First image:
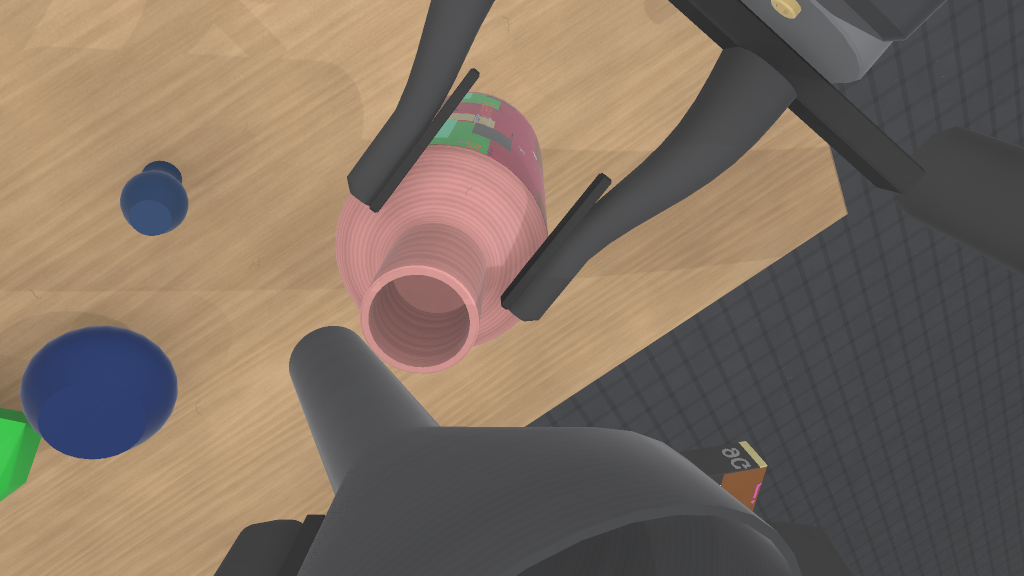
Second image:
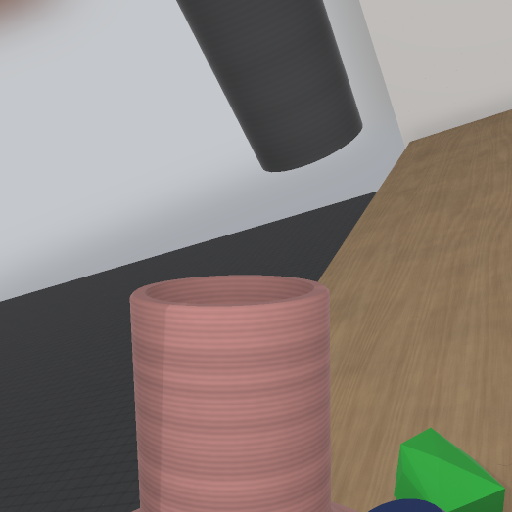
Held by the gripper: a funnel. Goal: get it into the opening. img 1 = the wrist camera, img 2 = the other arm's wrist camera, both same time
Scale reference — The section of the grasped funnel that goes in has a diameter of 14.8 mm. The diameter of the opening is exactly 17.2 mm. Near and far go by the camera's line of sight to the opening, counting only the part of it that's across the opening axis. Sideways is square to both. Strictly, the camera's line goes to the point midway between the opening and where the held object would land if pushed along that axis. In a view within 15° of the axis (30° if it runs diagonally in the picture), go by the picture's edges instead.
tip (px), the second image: x=311, y=144
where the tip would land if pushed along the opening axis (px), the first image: x=350, y=321
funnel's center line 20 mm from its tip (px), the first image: x=369, y=428
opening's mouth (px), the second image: x=229, y=288
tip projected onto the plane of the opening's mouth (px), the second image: x=312, y=276

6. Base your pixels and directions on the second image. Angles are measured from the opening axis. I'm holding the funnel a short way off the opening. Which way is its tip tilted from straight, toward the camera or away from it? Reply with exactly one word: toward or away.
away

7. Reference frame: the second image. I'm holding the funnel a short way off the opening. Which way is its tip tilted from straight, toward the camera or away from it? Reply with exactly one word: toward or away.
away

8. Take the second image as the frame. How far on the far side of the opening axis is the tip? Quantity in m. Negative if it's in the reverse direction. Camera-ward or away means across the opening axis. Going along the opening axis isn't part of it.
0.007

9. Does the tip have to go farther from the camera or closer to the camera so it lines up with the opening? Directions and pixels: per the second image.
closer
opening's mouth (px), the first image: x=419, y=322
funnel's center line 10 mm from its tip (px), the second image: x=275, y=58
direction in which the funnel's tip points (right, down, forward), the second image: [0.41, 0.81, 0.42]
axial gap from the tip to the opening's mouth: 0.015 m
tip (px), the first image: x=328, y=361

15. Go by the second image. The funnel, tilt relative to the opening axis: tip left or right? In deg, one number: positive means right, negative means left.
22.1

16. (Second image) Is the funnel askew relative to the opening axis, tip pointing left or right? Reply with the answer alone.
right

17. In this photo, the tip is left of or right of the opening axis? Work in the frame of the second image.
right

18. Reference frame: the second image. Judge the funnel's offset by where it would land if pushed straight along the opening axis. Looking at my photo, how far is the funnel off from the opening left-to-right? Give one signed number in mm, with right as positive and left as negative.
+9 mm
